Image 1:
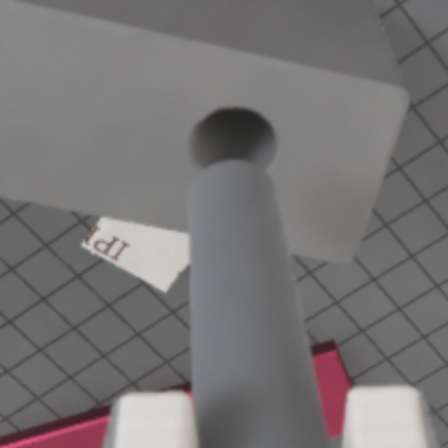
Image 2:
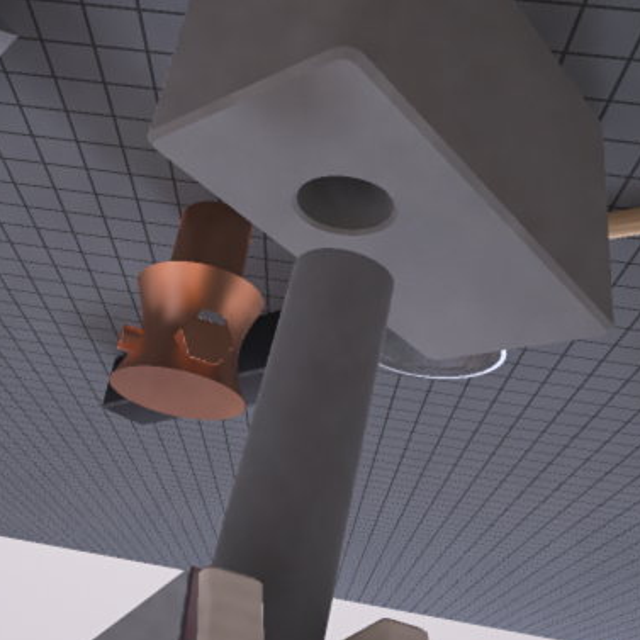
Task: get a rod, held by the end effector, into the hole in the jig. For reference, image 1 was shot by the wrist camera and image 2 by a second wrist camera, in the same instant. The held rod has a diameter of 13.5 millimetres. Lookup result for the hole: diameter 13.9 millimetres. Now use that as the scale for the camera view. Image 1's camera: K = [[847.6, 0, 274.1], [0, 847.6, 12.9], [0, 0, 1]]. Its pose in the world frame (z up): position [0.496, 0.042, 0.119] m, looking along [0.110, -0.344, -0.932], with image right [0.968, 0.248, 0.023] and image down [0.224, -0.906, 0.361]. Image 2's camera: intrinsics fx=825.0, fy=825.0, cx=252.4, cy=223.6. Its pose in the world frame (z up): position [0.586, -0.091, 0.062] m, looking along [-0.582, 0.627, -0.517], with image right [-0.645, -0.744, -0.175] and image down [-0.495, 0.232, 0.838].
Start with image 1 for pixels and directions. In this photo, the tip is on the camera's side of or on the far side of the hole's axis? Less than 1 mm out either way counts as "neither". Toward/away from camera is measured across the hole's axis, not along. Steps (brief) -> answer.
Image 1: tip at [232, 199], hole at [234, 146]
Image 2: tip at [343, 277], hole at [344, 207]
Let g be the gap along the axis, d the offset away from image 1's camera, and s the offset to the right in image 1
s ≈ 0.0 mm
In image 1 it looks 7.9 mm out along the axis: 0.5 g + 0.87 d = 7.9
In image 2 it looks 9.2 mm out along the axis: 0.83 g - 0.43 d - 0.34 s = 9.2
Solving: g = 12.2 mm, d = 2.1 mm
So: Far side
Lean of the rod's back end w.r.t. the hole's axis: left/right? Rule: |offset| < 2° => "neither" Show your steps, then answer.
Tip at [232, 199]
30 mm back along its center line: [248, 337]
If it were straight, that would be at [226, 343]
The difference has a component of 21.7 px right
At about 8.49 px/mm, that's 21.7 / 8.49 = 2.6 mm
Its back end leans asin(2.6 / 30) = 5° that way, so its tip points left
So: Right
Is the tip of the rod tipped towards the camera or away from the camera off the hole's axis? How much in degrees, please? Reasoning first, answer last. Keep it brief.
If it were straight, the rod would be seen about 34° from end-on
It's seen about 32° from end-on
Its back end leans 34 - 32 = 2° towards the camera, so its tip points away from the camera
So: Away, 2°
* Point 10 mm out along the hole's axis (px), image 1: [233, 180]
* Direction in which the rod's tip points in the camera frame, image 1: [-0.11, -0.34, 0.94]
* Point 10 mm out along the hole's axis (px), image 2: [335, 267]
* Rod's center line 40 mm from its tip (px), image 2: [269, 589]
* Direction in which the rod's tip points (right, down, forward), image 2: [0.26, -0.81, 0.53]
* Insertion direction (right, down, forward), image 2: [0.18, -0.84, 0.52]
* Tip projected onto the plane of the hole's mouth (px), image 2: [353, 202]
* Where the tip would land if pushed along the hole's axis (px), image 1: [234, 157]
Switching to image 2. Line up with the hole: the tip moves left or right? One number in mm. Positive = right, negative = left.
-1.3
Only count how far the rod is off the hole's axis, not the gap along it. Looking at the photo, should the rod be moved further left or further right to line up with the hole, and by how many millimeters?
Further left, 1.3 mm
